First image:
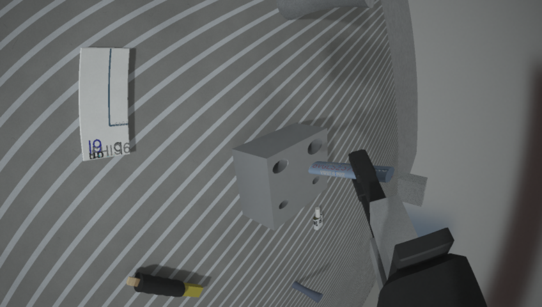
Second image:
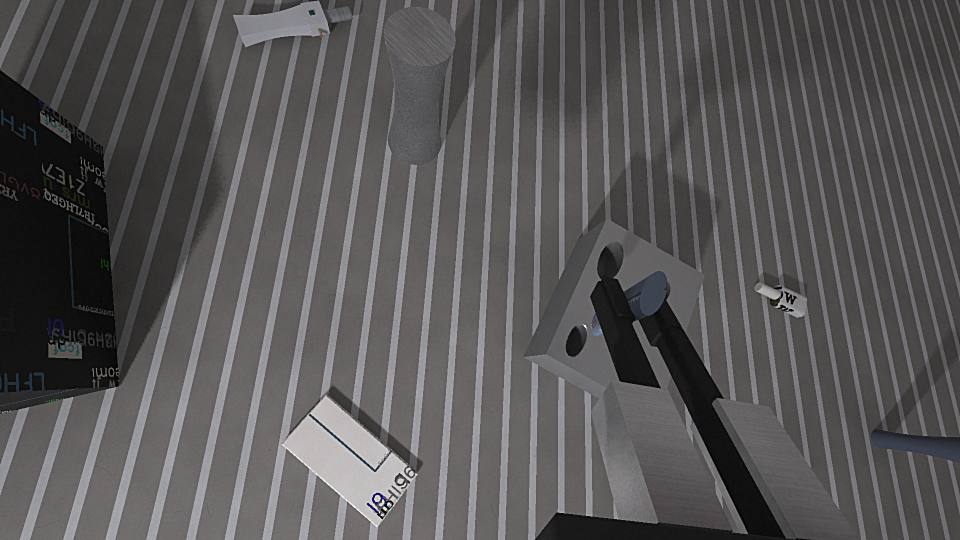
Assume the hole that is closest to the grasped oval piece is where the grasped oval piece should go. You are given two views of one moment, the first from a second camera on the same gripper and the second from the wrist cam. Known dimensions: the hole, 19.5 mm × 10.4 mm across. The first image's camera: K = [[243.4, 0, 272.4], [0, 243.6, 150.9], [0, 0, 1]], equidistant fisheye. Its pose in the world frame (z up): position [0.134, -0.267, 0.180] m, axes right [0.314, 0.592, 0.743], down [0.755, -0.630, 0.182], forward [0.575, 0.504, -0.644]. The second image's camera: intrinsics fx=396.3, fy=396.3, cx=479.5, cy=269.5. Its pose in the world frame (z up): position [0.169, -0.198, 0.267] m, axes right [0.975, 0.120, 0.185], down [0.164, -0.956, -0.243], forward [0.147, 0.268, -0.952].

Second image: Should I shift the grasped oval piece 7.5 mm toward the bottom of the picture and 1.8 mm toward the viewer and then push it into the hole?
No. Swing the grasped oval piece's back end 4° toward the bottom of the picture and 10° away from the viewer, pivoting on its tip. Then make that move, and guide it straight in.

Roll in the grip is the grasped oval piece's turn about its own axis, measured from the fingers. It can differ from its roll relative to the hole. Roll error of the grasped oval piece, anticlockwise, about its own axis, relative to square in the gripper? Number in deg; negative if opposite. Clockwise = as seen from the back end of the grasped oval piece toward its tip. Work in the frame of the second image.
-18
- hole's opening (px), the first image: [280, 166]
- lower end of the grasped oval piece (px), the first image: [315, 167]
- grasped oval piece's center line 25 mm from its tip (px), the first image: [342, 170]
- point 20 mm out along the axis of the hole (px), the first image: [300, 171]
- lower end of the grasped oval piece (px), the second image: [601, 319]
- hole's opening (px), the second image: [576, 340]
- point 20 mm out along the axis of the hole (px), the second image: [593, 337]
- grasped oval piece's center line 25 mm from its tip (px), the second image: [618, 311]
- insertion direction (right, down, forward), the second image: [-0.18, 0.24, 0.95]
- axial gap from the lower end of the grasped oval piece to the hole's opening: 29.5 mm
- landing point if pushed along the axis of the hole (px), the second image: [576, 326]
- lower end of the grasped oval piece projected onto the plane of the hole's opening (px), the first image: [285, 159]
